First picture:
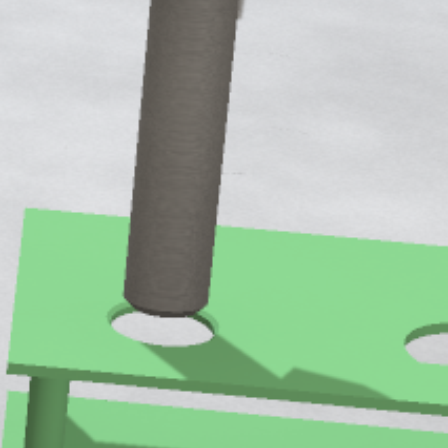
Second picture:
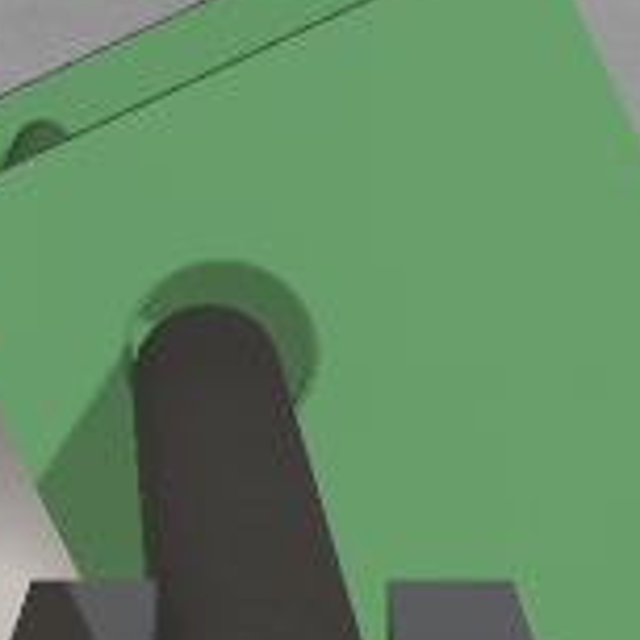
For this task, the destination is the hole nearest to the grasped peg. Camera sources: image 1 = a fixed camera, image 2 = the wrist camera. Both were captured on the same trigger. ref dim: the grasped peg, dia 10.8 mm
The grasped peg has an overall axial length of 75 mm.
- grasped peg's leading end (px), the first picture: x=164, y=307
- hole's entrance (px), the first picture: x=162, y=322
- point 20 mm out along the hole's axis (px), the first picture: x=179, y=177
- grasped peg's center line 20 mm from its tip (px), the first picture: x=179, y=156
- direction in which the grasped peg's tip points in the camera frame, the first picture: [-0.05, 0.94, 0.33]
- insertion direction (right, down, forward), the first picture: [-0.06, 0.90, 0.42]
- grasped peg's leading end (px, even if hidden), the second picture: x=206, y=373
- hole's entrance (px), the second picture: x=220, y=354
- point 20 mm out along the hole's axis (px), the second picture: x=212, y=469
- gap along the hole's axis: 2.6 mm
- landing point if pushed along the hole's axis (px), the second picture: x=207, y=360
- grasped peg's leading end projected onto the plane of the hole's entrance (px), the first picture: x=162, y=325

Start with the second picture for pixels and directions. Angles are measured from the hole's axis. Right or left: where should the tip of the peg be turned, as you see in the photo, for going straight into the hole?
right

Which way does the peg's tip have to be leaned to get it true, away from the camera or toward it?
Toward

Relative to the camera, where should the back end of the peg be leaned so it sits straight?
Away from the camera

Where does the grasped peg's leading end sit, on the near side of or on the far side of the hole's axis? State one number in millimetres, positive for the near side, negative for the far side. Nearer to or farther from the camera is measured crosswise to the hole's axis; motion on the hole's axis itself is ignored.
-0.5

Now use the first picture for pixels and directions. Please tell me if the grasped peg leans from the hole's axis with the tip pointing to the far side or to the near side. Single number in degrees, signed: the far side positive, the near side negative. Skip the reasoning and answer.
-6

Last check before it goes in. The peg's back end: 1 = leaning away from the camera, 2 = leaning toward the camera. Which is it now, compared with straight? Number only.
1
